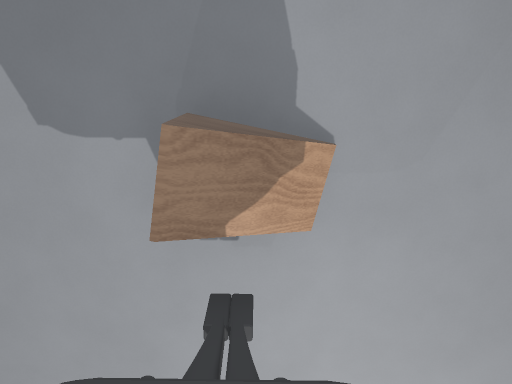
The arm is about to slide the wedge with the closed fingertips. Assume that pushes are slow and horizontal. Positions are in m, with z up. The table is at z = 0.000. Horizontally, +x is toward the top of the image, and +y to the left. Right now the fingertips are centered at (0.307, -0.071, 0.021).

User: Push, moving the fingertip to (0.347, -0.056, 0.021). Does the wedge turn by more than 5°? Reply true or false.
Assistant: true

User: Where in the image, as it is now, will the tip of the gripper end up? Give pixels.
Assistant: (192, 218)

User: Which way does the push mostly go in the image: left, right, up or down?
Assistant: up

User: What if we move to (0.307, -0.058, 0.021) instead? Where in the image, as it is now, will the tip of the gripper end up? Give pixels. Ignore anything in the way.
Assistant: (203, 300)

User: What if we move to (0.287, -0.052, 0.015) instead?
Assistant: (194, 326)
